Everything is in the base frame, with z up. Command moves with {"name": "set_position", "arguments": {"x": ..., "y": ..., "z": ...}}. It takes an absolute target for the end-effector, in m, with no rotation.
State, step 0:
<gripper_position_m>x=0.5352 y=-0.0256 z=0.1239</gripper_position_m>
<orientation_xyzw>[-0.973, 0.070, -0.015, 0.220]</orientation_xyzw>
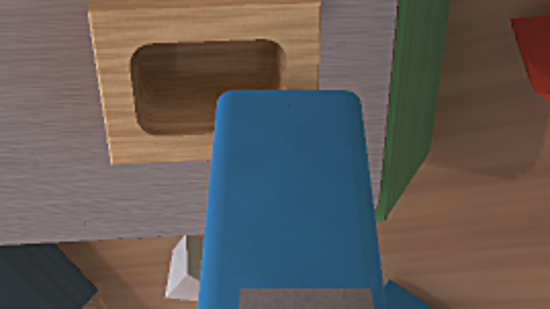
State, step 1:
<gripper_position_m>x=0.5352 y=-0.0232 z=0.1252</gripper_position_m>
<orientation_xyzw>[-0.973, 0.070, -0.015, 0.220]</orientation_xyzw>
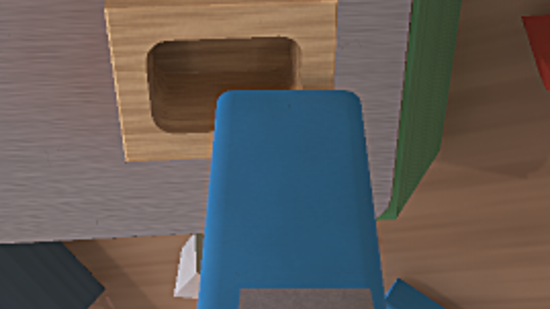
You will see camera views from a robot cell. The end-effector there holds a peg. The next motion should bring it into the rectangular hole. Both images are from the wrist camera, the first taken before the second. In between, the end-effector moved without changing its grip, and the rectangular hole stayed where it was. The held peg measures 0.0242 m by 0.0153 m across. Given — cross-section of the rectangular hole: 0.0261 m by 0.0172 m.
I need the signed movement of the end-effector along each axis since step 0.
x=0.0000 y=0.0024 z=0.0013

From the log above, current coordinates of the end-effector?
x=0.5352 y=-0.0232 z=0.1252
